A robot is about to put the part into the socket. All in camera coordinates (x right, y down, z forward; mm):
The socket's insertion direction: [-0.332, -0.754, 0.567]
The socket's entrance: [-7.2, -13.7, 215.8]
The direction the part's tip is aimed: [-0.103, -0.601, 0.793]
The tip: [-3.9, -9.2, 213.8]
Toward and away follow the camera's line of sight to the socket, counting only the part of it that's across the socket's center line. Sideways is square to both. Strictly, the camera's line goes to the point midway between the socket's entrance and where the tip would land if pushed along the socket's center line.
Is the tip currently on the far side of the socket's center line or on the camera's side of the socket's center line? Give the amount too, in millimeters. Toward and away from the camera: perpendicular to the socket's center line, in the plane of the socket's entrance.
Far side, 1.4 mm
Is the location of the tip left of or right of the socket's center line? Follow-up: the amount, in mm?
Right, 1.2 mm
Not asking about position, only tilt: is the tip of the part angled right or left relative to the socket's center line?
Right
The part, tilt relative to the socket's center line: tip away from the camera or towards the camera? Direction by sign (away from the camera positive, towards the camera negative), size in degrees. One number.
19
